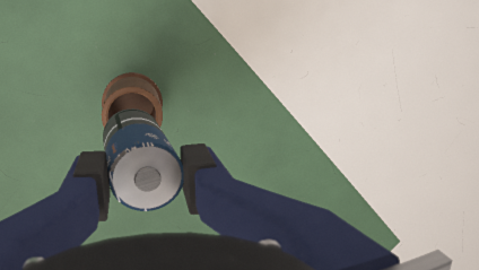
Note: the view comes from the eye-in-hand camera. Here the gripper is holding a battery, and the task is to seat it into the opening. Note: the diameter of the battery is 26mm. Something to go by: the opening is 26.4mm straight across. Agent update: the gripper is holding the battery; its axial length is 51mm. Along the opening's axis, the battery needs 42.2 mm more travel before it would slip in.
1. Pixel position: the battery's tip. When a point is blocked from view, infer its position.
[131, 136]
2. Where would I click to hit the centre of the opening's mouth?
[132, 116]
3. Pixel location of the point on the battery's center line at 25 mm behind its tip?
[138, 154]
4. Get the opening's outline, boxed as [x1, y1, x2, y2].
[108, 93, 156, 139]
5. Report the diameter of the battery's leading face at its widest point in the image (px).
58
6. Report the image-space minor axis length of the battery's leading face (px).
54
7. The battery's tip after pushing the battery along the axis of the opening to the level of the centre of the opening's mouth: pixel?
[131, 112]
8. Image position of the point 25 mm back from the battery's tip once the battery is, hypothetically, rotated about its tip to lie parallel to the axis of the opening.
[131, 155]
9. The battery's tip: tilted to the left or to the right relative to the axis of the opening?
Left
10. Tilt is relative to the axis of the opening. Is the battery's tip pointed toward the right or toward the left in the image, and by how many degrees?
Toward the left, 6°
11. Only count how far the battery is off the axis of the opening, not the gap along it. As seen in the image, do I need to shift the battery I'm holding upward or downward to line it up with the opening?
downward
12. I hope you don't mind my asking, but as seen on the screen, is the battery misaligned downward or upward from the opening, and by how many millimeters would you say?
Upward, 2.2 mm
